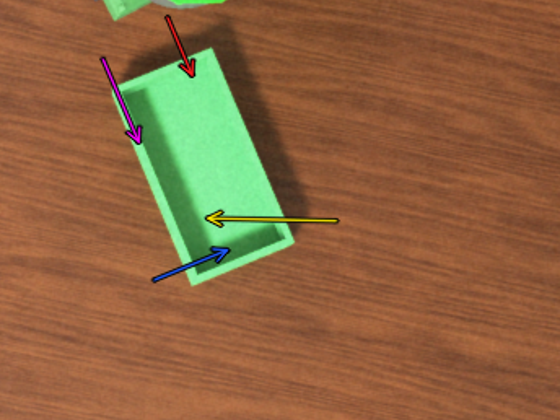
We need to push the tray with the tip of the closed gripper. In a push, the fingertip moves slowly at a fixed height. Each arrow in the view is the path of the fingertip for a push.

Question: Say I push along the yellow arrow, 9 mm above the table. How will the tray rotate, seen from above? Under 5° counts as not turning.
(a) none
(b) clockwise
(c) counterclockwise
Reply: b
